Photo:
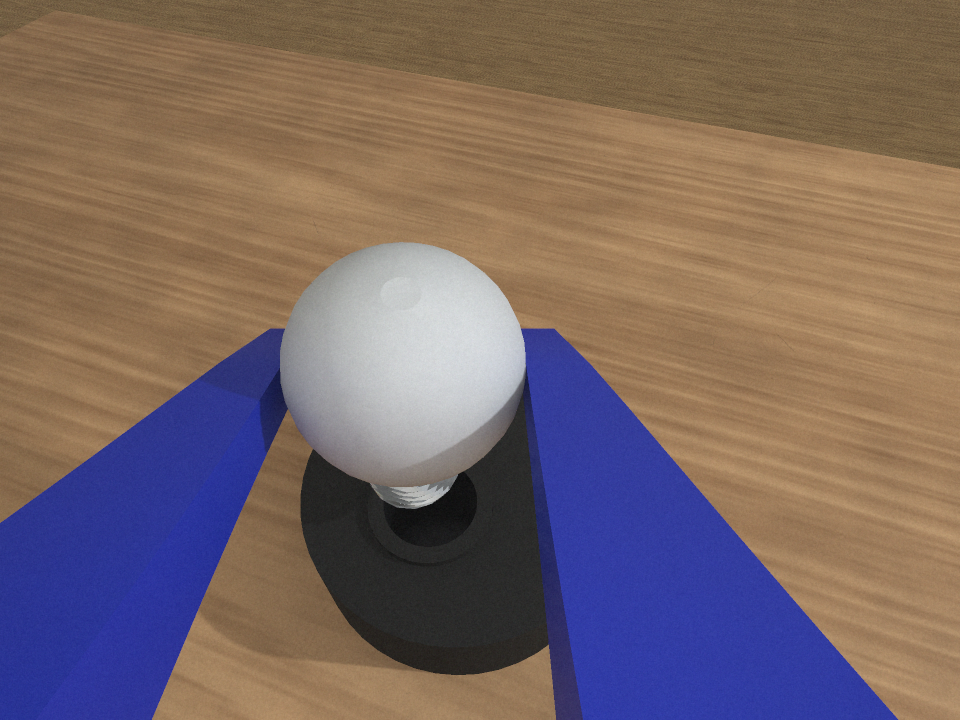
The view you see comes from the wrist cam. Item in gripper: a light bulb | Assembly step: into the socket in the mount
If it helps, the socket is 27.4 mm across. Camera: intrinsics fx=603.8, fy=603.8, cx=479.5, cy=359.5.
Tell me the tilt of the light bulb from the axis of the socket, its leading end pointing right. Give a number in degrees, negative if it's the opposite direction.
-2
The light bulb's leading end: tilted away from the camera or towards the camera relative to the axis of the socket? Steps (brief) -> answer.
Leading end at [412, 464]
50 mm back along its center line: [406, 377]
If it were straight, that would be at [392, 345]
The difference has a component of 31.6 px towards the camera
At about 3.7 px/mm, that's 31.6 / 3.7 = 8.5 mm
Its tail end leans asin(8.5 / 50) = 10° that way, so its leading end points away from the camera
Answer: away
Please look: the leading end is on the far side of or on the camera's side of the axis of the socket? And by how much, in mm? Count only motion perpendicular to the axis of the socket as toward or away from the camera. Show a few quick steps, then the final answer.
Leading end at [412, 464], socket at [430, 501]
Gap along the axis ≈ 16.4 mm
Pushed straight in, it lands at [417, 491]
Its miss has a component of 11.8 px away from the camera
Scale that way ≈ 3.09 px/mm
Offset = 11.8 / 3.09 = 3.8 mm
Answer: far side, 3.8 mm
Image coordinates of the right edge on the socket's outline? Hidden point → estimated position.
[476, 493]
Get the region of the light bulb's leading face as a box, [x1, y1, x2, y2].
[369, 425, 455, 506]
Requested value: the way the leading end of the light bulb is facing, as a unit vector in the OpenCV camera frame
[-0.07, 0.50, 0.86]
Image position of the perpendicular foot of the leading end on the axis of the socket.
[426, 474]
